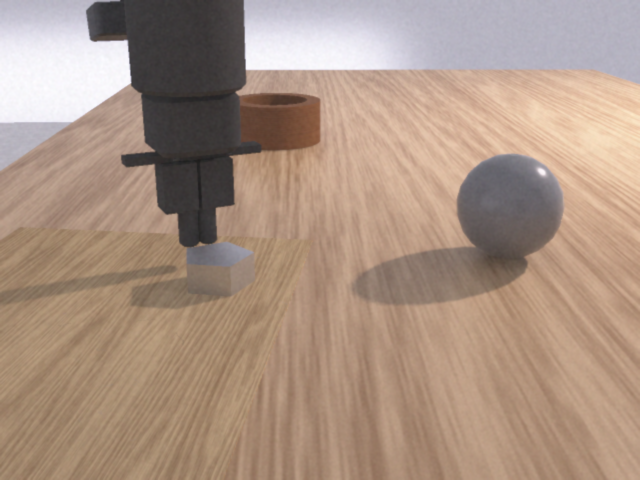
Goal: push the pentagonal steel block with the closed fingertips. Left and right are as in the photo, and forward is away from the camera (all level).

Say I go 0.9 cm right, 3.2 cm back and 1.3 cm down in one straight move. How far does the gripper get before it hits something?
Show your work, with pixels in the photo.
Path of the gripper's tip: [198, 242] to [206, 278]
Height above the table: 1.5 cm to 0.2 cm
After 1.2 cm, a finger hits the pentagonal steel block at [195, 257].
Answer: About 1.2 cm
